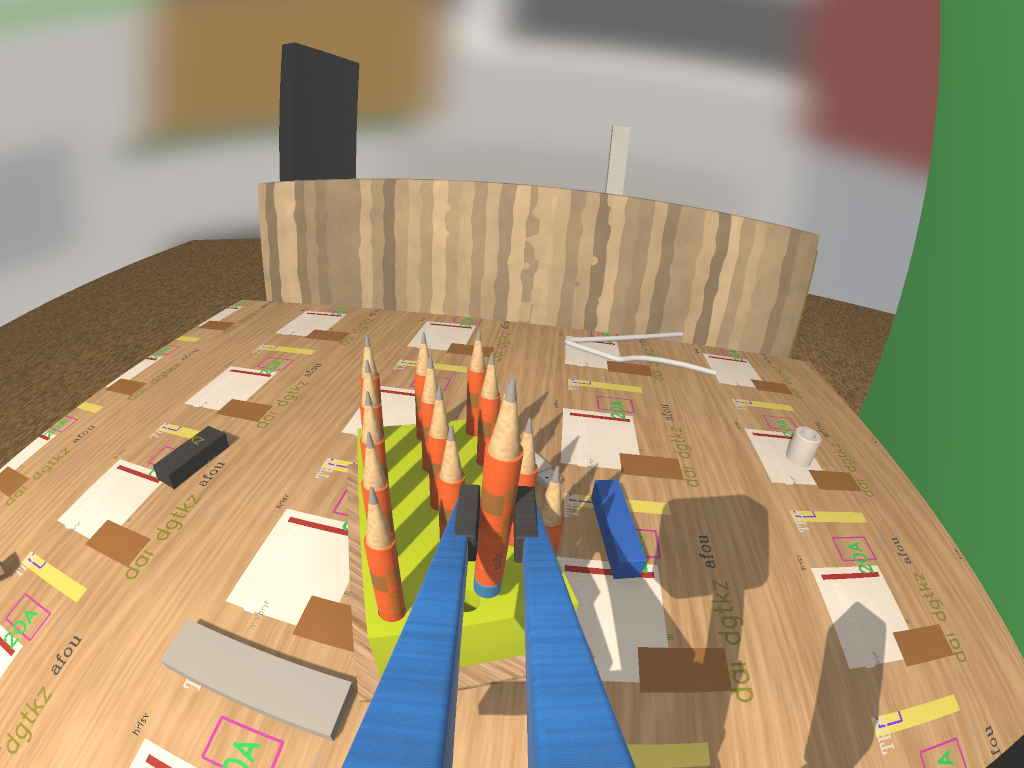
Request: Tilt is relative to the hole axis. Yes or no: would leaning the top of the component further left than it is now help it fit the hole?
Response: yes
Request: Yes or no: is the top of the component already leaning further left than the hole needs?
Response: no
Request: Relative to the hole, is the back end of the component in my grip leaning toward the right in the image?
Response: Yes
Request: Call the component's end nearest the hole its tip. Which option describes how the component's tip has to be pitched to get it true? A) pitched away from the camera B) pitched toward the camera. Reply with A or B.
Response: B
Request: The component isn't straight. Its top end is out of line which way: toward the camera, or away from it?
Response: toward
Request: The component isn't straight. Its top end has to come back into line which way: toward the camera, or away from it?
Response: away
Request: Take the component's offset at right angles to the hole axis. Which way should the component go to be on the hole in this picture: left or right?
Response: left
